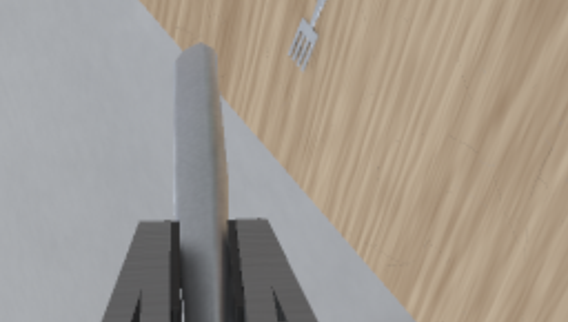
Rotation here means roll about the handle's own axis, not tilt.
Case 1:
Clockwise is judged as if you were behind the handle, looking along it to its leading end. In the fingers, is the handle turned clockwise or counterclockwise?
counterclockwise
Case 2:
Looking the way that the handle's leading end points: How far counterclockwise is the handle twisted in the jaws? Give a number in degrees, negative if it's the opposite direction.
27.4
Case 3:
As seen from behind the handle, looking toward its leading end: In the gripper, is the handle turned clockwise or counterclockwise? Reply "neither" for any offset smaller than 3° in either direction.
counterclockwise
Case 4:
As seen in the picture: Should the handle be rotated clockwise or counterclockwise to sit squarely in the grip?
clockwise
